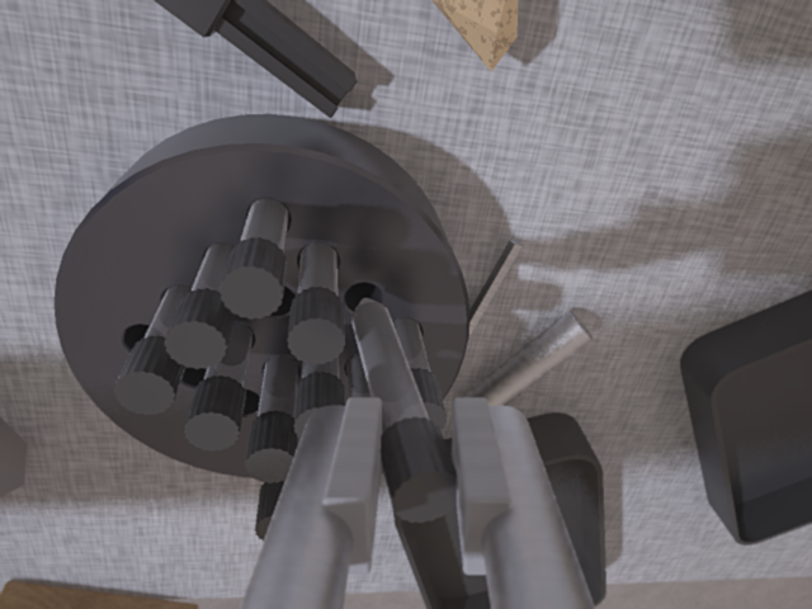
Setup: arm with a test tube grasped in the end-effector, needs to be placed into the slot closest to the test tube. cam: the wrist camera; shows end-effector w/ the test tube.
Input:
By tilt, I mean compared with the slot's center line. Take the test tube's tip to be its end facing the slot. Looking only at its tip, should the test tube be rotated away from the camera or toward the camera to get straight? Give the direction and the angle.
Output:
Toward the camera, 2°

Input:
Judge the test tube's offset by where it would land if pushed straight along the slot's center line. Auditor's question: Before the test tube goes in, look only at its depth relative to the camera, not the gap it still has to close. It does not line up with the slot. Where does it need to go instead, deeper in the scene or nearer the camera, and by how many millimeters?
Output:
Deeper in the scene, 4.6 mm

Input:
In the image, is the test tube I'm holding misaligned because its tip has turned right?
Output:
No
